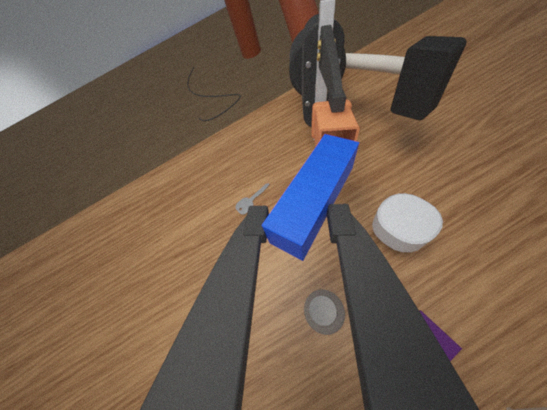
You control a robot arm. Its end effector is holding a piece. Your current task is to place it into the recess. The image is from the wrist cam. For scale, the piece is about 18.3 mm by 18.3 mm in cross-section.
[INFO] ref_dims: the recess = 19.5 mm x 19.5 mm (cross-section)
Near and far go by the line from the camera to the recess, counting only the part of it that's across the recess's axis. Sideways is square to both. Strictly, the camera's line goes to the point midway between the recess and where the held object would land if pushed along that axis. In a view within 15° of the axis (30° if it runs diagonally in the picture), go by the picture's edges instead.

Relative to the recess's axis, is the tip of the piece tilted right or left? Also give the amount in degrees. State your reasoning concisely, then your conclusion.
Tip at (339, 151)
50 mm back along its center line: (297, 221)
If it were straight, that would be at (359, 224)
The difference has a component of 60.5 px left
At about 2.42 px/mm, that's 60.5 / 2.42 = 25.0 mm
Its rear end leans asin(25.0 / 50) = 30° that way, so its tip points right
Final answer: Right, 30°
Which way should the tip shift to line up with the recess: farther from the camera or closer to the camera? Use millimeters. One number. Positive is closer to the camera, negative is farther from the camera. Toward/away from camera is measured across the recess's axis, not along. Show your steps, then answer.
Tip at (339, 151), recess at (336, 145)
Gap along the axis ≈ 11.5 mm
Pushed straight in, it lands at (336, 140)
Its miss has a component of 4.8 px closer to the camera
Scale that way ≈ 1.41 px/mm
Offset = 4.8 / 1.41 = 3.4 mm
Final answer: -3.4
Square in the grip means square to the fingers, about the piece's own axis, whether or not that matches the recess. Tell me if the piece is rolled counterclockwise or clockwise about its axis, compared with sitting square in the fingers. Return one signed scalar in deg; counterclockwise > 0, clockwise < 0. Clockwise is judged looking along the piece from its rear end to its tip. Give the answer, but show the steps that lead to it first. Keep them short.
Across its tip, its midline runs from (323, 147) to (355, 155)
Square in the fingers, that would run from (323, 146) to (355, 156)
So it's rolled about 2° counterclockwise
Final answer: 2
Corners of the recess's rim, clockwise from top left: (321, 131), (356, 129), (350, 157), (319, 159)
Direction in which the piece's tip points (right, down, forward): [0.52, -0.75, 0.41]
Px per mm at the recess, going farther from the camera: 1.4
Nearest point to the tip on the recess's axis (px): (339, 156)
